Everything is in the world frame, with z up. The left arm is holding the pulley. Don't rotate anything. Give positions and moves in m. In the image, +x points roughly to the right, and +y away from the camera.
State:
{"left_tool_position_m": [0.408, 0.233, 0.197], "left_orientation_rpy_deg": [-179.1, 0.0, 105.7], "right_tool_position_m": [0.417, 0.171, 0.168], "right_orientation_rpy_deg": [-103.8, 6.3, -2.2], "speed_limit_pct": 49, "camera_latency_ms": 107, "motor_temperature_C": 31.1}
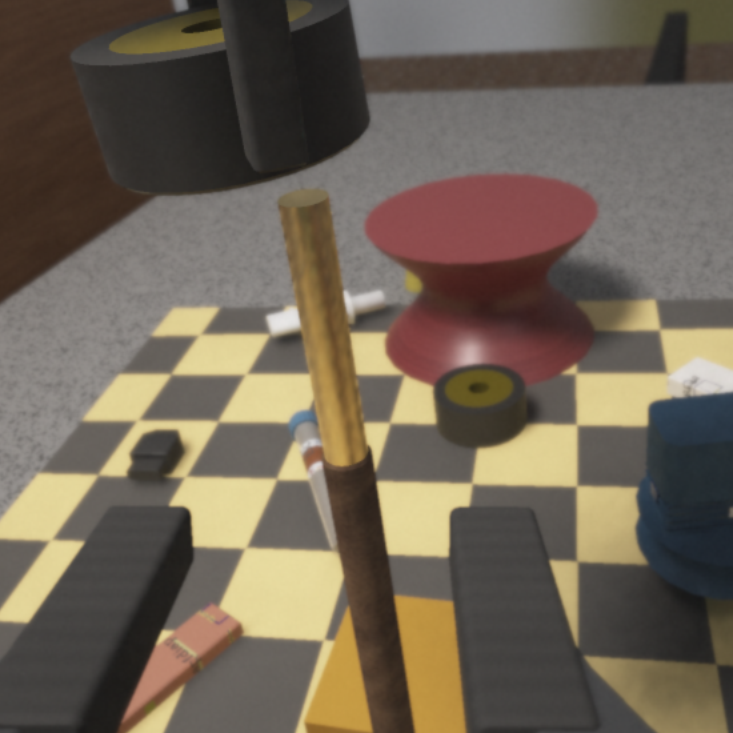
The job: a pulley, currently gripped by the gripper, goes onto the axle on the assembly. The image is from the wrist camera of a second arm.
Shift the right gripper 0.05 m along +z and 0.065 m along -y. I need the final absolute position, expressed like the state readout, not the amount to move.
[0.417, 0.106, 0.218]

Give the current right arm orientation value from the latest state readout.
[-103.8, 6.3, -2.2]

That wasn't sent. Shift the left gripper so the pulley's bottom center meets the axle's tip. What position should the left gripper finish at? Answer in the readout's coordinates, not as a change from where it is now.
[0.416, 0.236, 0.186]
